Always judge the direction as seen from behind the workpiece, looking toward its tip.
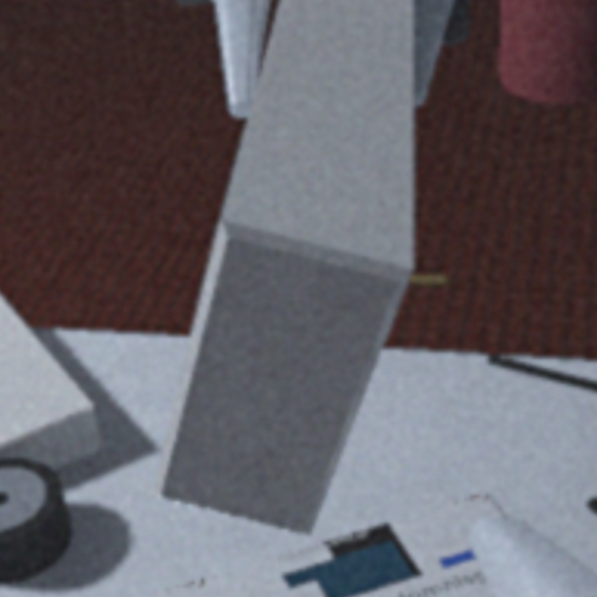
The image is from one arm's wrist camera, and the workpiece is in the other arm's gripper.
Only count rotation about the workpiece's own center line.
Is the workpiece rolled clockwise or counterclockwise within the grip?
Counterclockwise
